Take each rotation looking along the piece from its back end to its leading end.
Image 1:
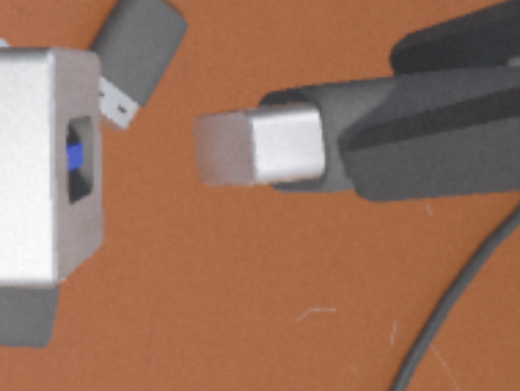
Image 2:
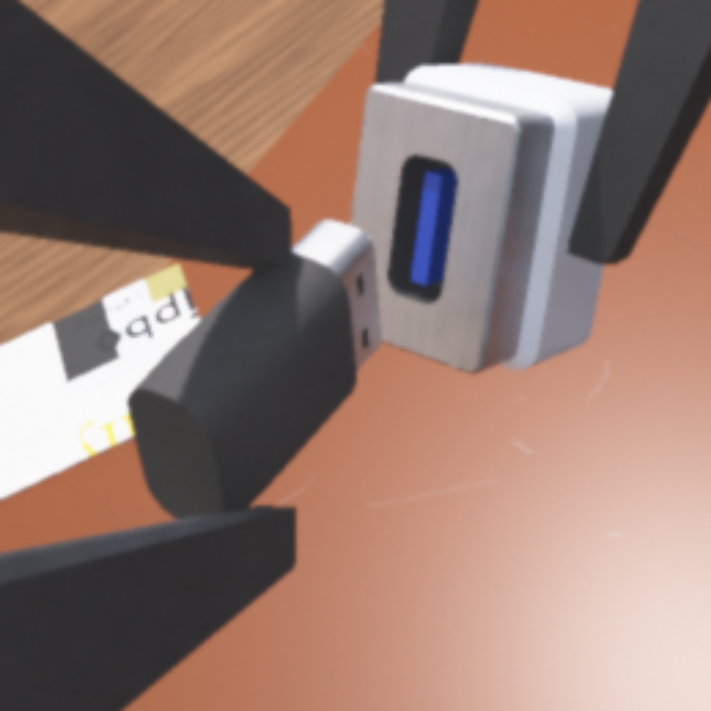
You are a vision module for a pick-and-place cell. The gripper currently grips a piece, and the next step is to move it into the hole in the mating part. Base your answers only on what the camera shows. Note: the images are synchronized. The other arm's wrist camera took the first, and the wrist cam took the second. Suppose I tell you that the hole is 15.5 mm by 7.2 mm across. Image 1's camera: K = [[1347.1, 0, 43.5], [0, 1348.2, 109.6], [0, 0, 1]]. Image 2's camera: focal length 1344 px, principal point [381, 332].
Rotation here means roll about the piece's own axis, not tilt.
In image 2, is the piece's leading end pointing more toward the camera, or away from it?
Away
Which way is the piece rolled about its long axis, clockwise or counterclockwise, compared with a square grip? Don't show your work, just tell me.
Clockwise
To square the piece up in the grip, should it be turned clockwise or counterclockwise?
Counterclockwise
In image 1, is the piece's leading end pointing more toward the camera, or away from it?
Toward
